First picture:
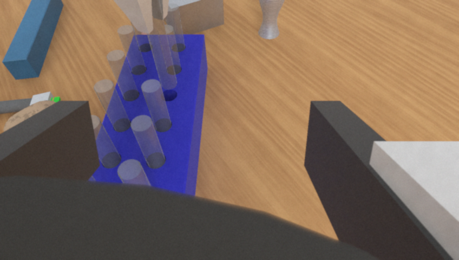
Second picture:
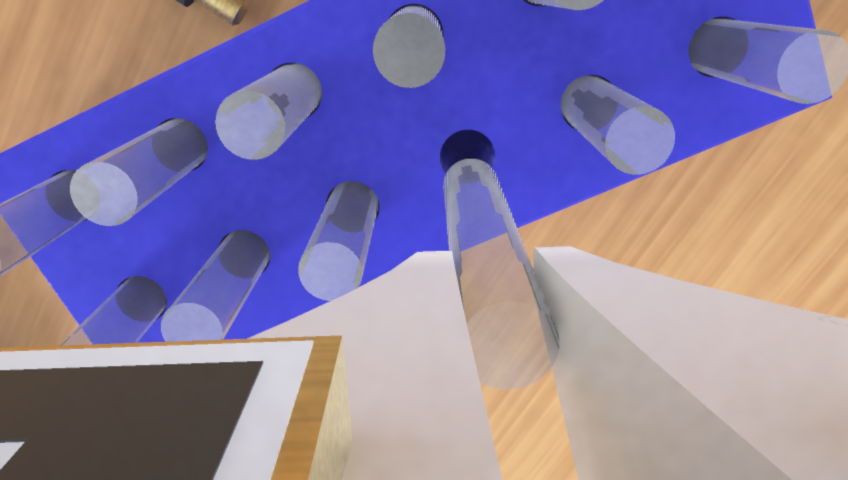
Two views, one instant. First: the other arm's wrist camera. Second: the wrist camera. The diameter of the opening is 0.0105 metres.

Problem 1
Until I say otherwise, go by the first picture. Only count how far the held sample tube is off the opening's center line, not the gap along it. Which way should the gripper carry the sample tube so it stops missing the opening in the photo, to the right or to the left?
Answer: It should carry it to the left.
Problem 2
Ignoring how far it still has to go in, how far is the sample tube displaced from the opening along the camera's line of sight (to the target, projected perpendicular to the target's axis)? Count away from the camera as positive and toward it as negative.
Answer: -1.6 mm
